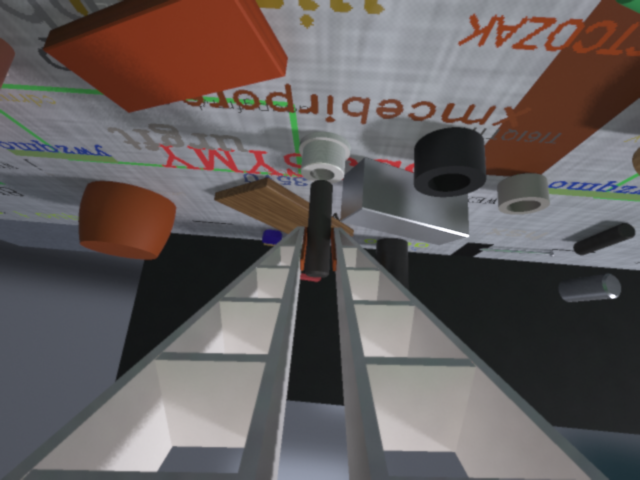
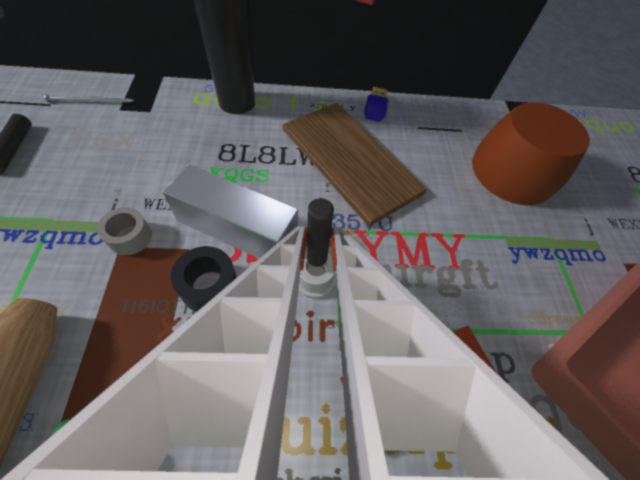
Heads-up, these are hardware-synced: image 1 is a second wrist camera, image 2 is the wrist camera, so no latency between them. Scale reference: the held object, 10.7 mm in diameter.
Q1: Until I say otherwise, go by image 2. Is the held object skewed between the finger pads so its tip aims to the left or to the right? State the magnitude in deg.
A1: 2° left
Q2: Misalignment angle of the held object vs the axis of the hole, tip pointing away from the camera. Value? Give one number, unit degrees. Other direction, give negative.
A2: 0
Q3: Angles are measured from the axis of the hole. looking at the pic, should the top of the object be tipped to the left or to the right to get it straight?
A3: right
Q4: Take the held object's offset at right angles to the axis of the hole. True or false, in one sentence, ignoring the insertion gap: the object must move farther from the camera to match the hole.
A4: False, it must not move farther from the camera.
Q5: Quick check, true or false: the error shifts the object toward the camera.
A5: False
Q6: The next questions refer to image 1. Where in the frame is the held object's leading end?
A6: x=321, y=184
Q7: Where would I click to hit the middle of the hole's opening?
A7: x=322, y=174
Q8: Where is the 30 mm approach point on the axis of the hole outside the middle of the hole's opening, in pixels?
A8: x=316, y=235
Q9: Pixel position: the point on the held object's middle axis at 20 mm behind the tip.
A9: x=319, y=223
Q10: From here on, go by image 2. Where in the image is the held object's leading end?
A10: x=317, y=258
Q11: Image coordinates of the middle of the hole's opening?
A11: x=316, y=266
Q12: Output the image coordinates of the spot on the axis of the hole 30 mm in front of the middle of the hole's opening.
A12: x=321, y=236
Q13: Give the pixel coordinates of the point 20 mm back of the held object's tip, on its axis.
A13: x=318, y=238
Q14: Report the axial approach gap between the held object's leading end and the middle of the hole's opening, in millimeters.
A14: 3.6
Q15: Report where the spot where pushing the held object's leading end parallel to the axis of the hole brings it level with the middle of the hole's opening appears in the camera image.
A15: x=316, y=261
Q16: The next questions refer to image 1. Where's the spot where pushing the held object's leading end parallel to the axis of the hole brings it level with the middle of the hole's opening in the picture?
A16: x=322, y=177
